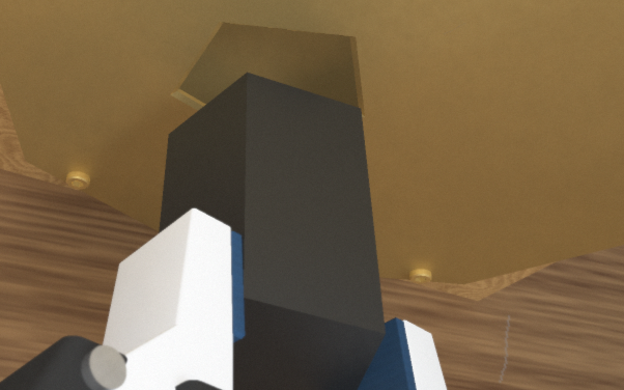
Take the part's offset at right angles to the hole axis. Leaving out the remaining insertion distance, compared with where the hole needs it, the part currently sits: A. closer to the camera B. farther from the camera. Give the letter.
B
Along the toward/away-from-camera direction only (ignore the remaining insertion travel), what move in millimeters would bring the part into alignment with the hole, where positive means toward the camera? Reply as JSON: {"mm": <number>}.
{"mm": 4}
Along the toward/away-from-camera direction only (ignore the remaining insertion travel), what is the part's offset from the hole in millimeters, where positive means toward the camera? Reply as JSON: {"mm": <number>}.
{"mm": -4}
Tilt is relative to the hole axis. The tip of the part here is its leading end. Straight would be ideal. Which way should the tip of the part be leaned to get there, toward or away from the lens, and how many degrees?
Toward the lens, 7°
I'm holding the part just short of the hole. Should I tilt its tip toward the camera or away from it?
Toward the camera.
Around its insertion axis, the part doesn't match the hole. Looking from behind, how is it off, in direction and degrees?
Clockwise by 16°
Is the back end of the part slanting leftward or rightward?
It slants rightward.
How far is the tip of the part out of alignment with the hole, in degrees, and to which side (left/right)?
2 degrees, left
